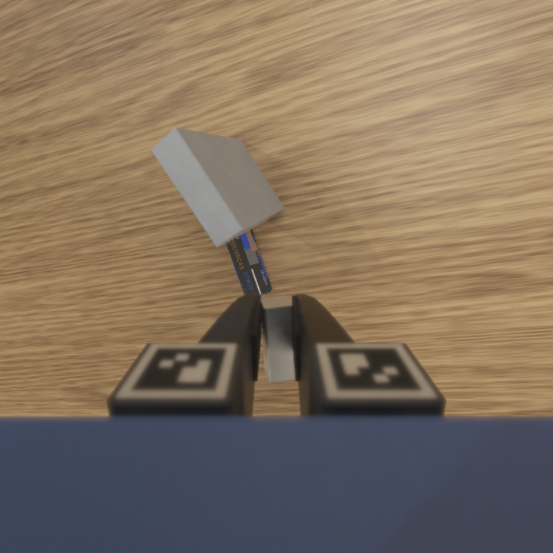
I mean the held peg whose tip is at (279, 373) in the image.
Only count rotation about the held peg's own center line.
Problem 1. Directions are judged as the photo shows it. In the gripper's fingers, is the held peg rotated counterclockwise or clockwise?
Counterclockwise

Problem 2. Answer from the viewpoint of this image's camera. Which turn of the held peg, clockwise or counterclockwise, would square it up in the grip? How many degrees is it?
Clockwise, 12°

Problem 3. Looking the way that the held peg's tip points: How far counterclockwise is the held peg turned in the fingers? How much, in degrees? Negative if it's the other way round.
12

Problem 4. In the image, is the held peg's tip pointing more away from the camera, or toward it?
Away

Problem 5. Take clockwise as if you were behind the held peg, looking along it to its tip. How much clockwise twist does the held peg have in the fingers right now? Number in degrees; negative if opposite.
-12
